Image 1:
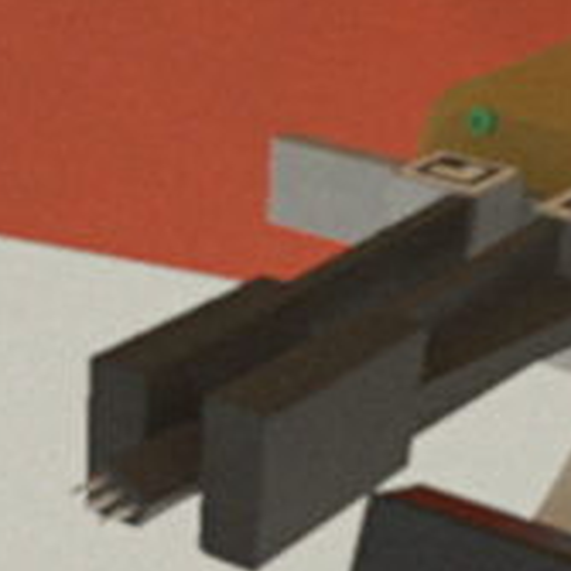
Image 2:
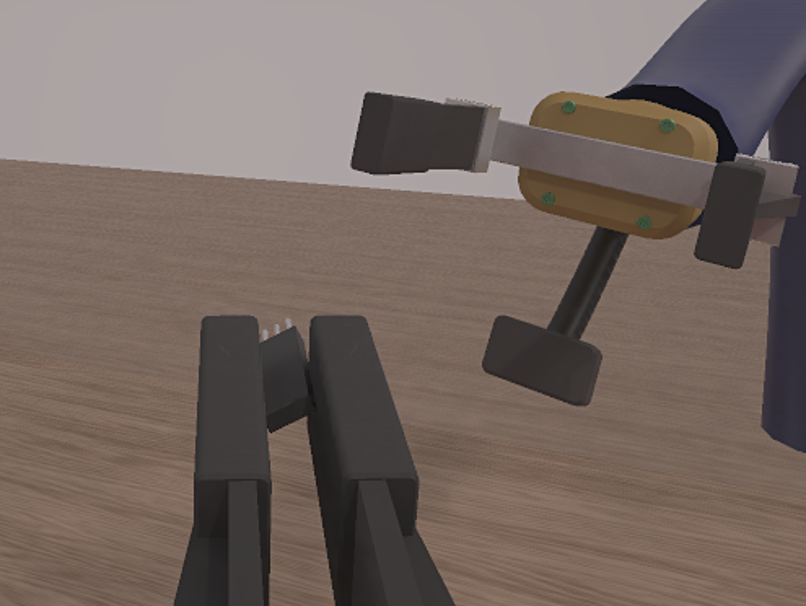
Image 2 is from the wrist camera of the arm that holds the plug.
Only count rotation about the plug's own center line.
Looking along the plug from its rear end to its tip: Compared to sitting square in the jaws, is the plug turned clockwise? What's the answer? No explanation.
No
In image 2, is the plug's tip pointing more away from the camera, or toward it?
Away
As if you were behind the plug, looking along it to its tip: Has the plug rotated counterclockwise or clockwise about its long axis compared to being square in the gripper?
Counterclockwise
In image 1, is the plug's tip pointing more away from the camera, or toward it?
Toward
